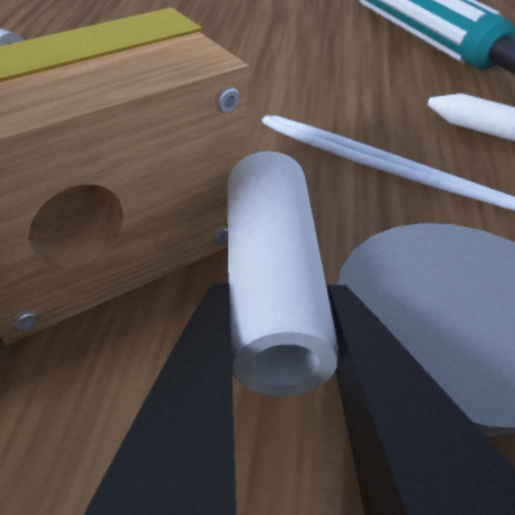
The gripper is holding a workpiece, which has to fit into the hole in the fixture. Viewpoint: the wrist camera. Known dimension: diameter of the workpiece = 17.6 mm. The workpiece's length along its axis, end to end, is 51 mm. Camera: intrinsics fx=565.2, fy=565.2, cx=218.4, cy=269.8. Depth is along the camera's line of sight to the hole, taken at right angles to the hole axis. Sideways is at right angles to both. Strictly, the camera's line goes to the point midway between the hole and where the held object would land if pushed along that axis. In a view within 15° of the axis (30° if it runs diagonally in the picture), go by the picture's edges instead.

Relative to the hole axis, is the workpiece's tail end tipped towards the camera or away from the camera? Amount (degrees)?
22° towards

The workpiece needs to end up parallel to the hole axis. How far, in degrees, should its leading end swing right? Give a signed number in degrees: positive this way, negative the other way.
-27

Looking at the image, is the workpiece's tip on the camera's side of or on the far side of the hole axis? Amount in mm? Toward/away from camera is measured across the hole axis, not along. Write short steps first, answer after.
Leading end at x=266, y=185, hole at x=78, y=227
Gap along the axis ≈ 6.4 mm
Pushed straight in, it lands at x=249, y=171
Its miss has a component of 78.0 px away from the camera
Scale that way ≈ 3.23 px/mm
Offset = 78.0 / 3.23 = 24.1 mm
=> 24.1 mm to the far side
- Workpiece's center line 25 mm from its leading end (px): x=273, y=258
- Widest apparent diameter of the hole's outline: 101 px
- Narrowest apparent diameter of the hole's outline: 74 px
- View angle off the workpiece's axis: 34°
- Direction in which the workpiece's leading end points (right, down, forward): [0.00, -0.68, 0.73]
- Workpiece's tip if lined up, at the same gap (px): x=91, y=246
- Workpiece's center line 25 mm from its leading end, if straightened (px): x=341, y=249
